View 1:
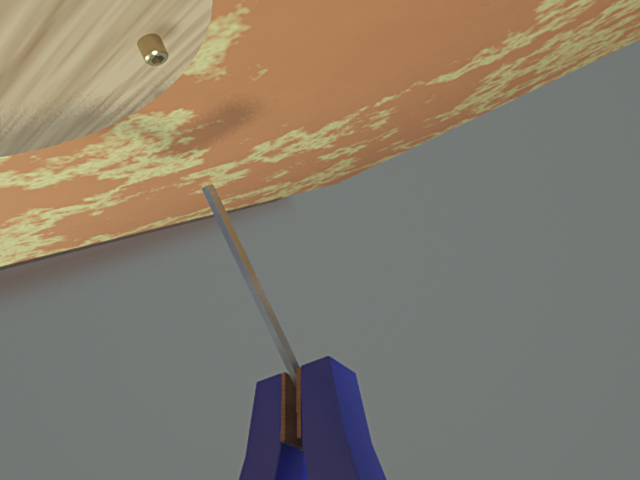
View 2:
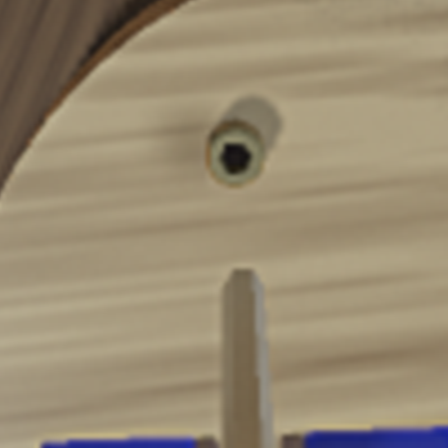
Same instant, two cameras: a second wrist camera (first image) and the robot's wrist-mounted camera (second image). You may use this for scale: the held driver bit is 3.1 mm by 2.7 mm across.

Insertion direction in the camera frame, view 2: [-0.05, -0.04, 1.00]
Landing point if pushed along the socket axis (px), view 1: (146, 56)
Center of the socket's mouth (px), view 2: (235, 158)
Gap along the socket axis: 33 mm
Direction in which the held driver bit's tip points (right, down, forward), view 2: [-0.05, -0.04, 1.00]
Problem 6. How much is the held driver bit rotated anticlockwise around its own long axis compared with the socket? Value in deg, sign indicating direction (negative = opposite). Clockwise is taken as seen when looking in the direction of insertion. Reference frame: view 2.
-5
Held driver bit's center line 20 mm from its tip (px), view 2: (245, 365)
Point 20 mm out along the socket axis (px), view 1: (193, 135)
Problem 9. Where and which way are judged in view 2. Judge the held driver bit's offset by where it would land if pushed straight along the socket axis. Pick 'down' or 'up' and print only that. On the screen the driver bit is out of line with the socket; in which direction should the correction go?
up
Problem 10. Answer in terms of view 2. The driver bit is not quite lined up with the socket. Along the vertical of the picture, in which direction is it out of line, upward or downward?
Downward
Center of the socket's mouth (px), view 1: (157, 59)
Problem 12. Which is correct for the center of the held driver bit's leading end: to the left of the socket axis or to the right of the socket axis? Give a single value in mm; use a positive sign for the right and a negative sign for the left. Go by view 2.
0
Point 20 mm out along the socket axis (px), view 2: (236, 205)
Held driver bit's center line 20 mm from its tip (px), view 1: (245, 266)
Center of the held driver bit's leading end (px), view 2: (243, 285)
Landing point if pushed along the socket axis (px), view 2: (240, 193)
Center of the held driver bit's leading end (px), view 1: (207, 186)
